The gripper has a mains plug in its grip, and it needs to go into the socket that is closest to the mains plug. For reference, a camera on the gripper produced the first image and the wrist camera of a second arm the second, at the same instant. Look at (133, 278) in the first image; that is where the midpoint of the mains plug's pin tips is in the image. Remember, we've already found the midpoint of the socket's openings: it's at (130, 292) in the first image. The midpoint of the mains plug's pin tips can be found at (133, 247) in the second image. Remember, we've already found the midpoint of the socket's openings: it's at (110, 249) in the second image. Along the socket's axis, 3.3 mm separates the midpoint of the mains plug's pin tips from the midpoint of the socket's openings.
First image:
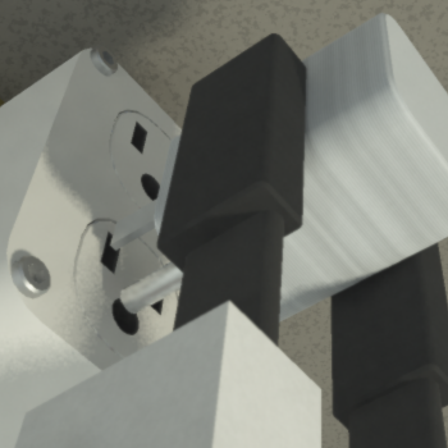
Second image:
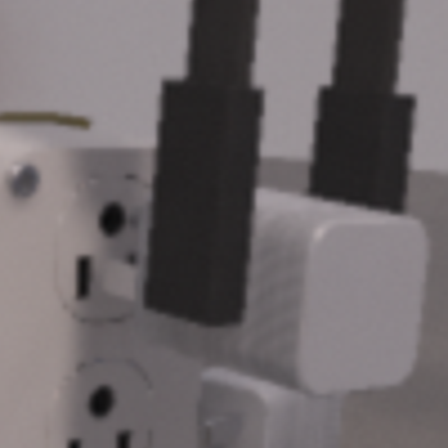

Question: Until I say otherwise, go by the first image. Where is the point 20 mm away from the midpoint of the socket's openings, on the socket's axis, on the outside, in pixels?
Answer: (217, 243)
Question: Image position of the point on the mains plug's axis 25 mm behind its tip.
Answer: (247, 215)
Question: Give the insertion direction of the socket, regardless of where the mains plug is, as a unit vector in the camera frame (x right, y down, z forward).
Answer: [-0.82, 0.48, 0.31]
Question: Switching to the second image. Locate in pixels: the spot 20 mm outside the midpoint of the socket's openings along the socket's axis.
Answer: (178, 266)
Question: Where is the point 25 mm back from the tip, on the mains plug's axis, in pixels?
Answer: (219, 269)
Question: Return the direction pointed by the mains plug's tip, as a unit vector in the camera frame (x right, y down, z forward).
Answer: [-0.65, -0.17, 0.74]
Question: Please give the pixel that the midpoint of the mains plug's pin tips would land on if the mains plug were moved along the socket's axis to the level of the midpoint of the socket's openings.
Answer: (122, 244)
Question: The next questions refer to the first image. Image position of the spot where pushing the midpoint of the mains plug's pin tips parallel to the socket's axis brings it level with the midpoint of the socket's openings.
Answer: (119, 286)
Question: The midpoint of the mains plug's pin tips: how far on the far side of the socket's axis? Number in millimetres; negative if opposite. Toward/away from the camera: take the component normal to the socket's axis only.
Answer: -2.2
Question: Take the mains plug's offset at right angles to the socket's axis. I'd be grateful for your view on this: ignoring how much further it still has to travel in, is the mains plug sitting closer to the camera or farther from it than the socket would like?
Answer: closer
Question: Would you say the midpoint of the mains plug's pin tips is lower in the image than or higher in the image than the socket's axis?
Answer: higher
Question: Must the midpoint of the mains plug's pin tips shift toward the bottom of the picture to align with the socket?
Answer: yes
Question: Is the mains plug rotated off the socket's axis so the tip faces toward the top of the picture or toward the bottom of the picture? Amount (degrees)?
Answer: up, 1 degree
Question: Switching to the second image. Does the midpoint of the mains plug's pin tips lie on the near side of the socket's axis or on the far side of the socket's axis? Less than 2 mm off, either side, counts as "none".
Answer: far side
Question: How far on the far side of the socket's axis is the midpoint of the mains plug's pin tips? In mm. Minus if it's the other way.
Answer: 2.6
